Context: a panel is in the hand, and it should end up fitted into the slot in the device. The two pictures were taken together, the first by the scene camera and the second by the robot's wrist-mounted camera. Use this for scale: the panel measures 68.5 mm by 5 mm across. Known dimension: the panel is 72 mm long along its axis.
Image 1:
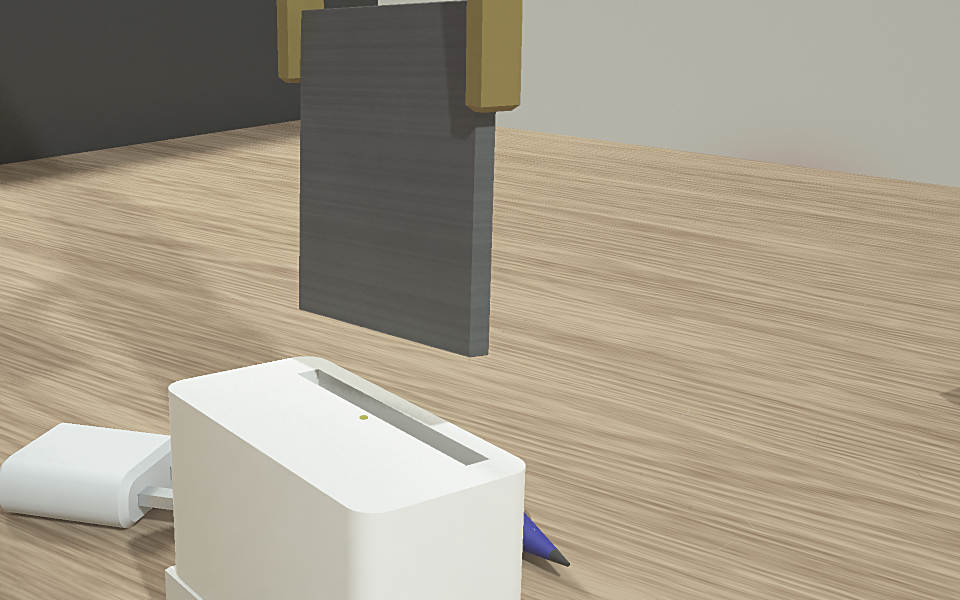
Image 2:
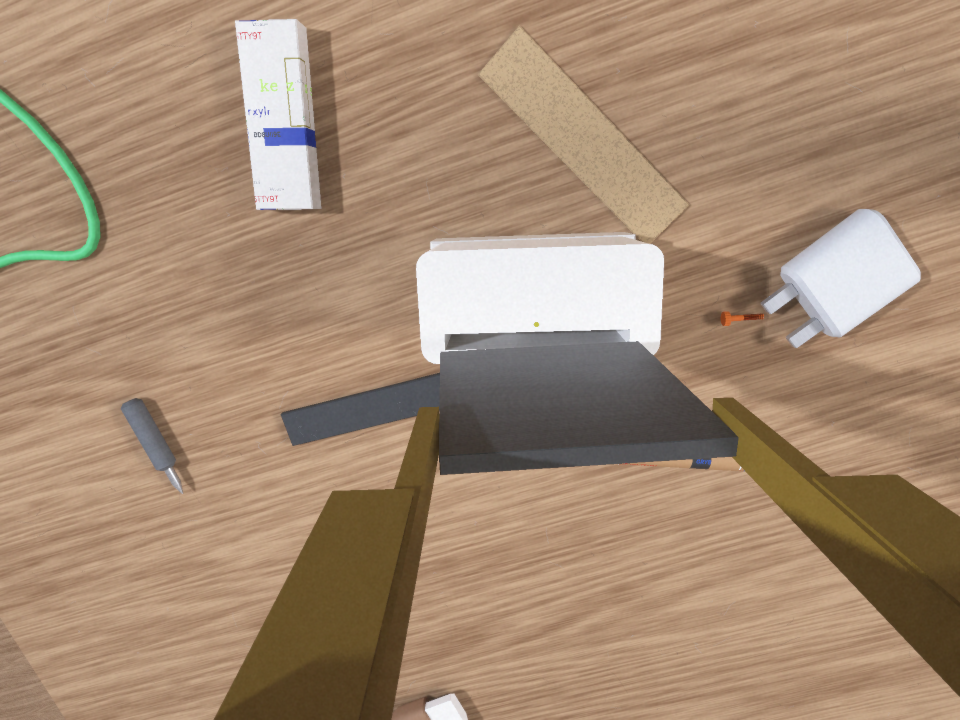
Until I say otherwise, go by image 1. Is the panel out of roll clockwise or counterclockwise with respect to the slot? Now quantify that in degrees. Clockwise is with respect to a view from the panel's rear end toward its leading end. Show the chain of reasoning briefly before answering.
Across its leading end, its midline runs from (376, 331) to (394, 329)
Matched to the slot, that would run from (376, 331) to (394, 329)
So it's rolled about 0°
=> 0 degrees
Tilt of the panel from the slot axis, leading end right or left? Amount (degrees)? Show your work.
Leading end at (385, 330)
50 mm back along its center line: (389, 106)
If it were straight, that would be at (386, 109)
The difference has a component of 2.8 px right
At about 4.61 px/mm, that's 2.8 / 4.61 = 0.6 mm
Its rear end leans asin(0.6 / 50) = 1° that way, so its leading end points left
=> 1 degree left
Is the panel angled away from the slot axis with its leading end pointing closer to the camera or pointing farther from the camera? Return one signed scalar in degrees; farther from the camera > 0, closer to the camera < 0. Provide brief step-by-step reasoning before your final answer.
If it were straight, the panel would be seen about 73° from end-on
It's seen about 80° from end-on
Its rear end leans 80 - 73 = 7° farther from the camera, so its leading end points closer to the camera
=> -7
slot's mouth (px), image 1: (385, 412)
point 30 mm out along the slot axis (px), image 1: (386, 287)
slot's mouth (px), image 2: (536, 339)
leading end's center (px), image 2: (540, 353)
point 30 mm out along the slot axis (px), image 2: (541, 360)
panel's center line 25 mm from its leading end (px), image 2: (553, 379)
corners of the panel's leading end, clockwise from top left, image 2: (440, 351), (638, 340), (637, 354), (441, 365)
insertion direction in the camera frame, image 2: [0.04, -0.27, 0.96]
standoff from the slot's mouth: 19.8 mm
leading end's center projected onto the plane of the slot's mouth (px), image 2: (536, 339)
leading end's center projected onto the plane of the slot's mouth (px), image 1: (385, 412)
